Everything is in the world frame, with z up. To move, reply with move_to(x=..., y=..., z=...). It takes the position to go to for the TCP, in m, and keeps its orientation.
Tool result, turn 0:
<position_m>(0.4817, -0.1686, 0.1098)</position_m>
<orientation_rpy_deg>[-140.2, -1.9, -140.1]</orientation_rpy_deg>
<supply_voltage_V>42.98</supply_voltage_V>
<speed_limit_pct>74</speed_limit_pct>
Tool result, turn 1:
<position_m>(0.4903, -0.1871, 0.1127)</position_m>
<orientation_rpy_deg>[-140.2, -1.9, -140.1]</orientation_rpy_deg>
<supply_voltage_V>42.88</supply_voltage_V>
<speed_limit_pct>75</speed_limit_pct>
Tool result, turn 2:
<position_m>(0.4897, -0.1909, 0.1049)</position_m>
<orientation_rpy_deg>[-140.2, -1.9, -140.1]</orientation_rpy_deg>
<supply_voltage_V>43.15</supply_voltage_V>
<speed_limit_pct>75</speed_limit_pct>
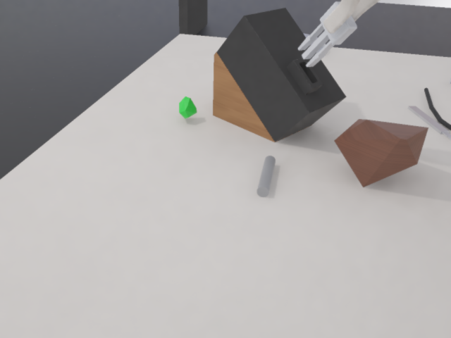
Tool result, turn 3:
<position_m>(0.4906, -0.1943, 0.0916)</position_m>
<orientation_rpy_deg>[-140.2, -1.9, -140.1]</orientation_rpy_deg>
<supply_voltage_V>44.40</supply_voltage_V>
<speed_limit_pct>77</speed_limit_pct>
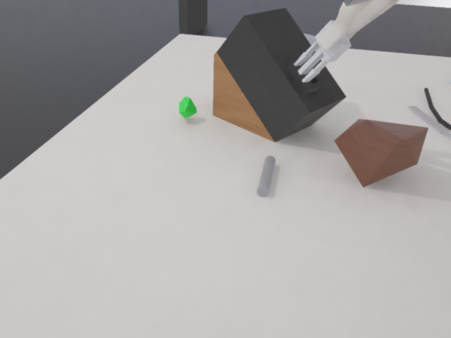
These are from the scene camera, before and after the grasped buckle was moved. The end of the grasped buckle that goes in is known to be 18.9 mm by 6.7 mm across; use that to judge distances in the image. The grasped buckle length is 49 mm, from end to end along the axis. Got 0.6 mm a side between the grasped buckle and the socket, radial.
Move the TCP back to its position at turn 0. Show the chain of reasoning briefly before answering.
Now at (0.4906, -0.1943, 0.0916)
Move by (-0.0089, 0.0257, 0.0182)
x: 0.4906 - 0.0089 = 0.4817
y: -0.1943 + 0.0257 = -0.1686
z: 0.0916 + 0.0182 = 0.1098
Answer: move_to(x=0.4817, y=-0.1686, z=0.1098)
